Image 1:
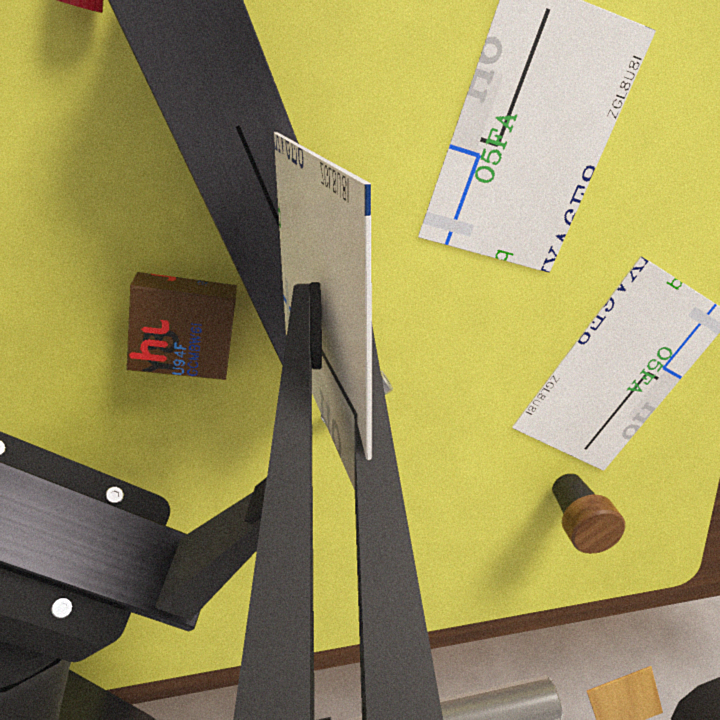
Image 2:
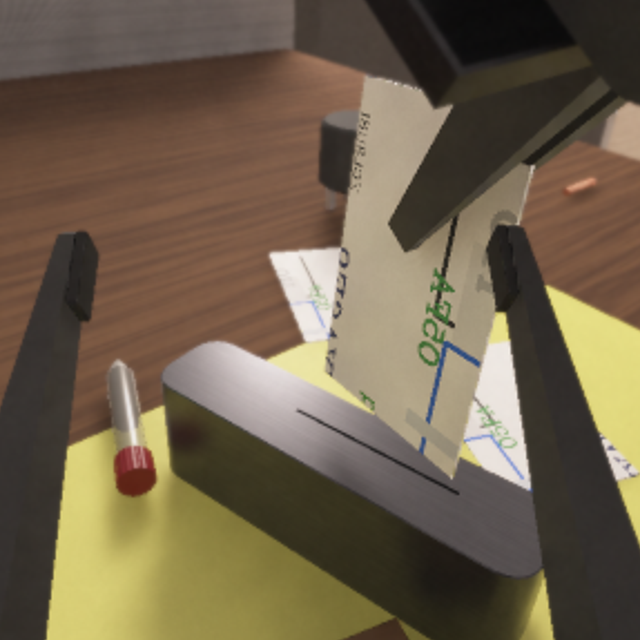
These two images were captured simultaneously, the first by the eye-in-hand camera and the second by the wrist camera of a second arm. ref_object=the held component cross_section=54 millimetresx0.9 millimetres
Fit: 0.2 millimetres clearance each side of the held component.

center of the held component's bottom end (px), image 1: [281, 239]
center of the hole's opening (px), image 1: [277, 220]
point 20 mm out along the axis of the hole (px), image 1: [280, 241]
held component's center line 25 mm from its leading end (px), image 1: [297, 263]
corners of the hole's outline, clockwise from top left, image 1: [236, 130], [241, 129], [313, 299], [309, 301]
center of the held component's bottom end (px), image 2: [382, 419]
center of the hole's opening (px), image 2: [372, 449]
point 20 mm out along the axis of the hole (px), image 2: [379, 394]
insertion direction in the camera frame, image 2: [-0.05, 0.85, 0.53]
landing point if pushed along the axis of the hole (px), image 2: [378, 452]
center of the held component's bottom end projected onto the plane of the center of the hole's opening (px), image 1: [280, 227]
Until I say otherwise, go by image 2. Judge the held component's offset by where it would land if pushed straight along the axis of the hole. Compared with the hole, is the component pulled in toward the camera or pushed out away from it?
Pulled in
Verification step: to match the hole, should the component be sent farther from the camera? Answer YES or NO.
YES
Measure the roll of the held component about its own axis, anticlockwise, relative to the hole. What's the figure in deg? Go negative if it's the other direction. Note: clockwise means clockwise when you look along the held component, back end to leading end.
-20
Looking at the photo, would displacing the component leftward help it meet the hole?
Yes
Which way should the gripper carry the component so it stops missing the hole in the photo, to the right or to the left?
It should carry it to the left.
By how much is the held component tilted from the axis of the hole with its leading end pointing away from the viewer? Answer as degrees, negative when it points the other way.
-7
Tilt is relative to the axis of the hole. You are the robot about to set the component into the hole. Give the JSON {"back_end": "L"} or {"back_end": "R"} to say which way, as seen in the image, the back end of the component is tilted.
{"back_end": "R"}
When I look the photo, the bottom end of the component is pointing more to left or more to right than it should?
left
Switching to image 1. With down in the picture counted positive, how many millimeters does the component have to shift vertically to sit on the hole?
-1.8 mm
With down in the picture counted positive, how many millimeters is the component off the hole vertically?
1.8 mm
